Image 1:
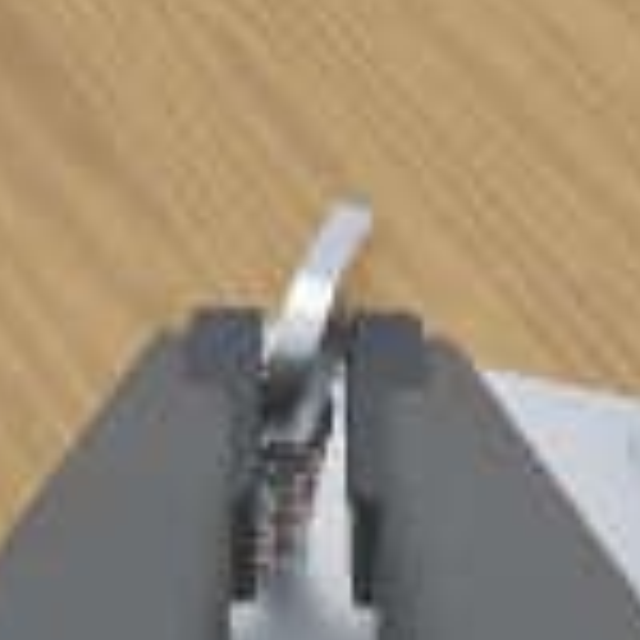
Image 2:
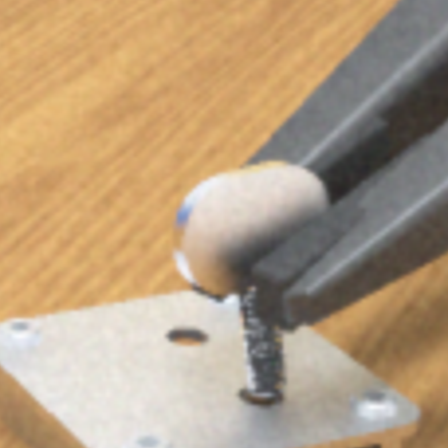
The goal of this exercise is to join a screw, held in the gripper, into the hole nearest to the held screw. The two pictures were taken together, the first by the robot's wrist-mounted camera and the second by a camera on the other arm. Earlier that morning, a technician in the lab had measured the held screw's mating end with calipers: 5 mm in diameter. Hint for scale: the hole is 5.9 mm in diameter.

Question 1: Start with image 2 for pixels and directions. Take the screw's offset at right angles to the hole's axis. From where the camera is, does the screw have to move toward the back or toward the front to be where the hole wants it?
front
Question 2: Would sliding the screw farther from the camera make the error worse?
Yes
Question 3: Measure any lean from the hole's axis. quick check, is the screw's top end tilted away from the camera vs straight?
yes
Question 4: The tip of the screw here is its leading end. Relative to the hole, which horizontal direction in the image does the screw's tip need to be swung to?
Left
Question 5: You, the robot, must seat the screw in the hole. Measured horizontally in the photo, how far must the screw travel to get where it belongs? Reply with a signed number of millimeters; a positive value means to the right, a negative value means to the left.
-0.7 mm
